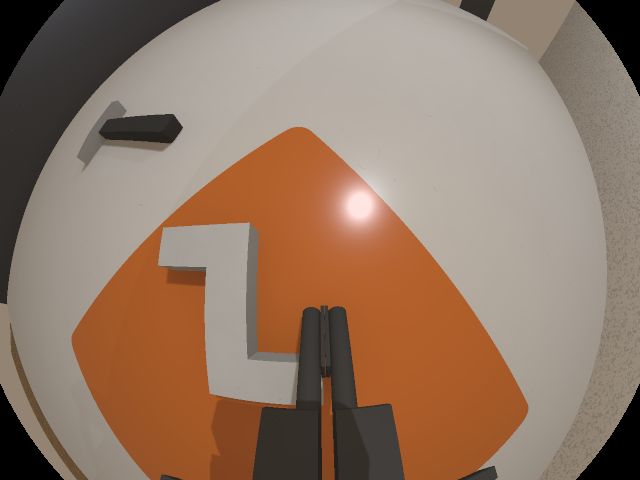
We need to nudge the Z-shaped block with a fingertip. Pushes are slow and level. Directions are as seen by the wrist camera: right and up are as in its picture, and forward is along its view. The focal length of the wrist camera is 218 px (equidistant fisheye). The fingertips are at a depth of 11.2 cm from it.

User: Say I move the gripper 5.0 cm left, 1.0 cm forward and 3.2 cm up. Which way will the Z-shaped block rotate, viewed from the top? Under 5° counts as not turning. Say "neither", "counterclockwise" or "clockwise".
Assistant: counterclockwise
